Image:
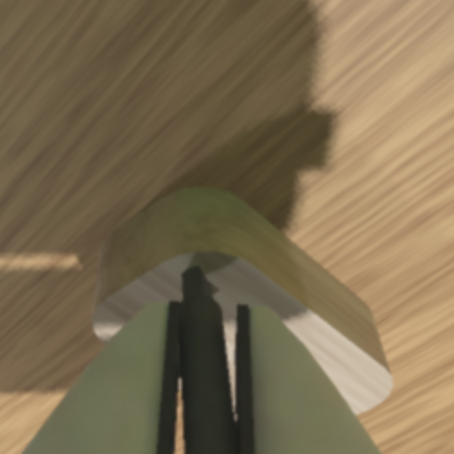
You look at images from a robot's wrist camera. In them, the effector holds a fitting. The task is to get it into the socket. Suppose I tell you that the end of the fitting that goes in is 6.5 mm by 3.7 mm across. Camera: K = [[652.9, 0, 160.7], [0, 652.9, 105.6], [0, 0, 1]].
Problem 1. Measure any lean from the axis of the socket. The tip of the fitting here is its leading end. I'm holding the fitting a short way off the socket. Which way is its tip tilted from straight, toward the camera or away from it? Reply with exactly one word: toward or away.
away
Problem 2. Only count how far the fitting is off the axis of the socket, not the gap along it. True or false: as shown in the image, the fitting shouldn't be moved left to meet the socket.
True
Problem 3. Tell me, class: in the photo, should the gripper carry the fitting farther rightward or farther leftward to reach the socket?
It should carry it farther rightward.
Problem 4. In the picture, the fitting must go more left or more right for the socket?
More right
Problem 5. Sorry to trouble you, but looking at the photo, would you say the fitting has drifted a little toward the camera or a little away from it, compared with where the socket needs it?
toward
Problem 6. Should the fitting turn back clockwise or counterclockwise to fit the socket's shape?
counterclockwise
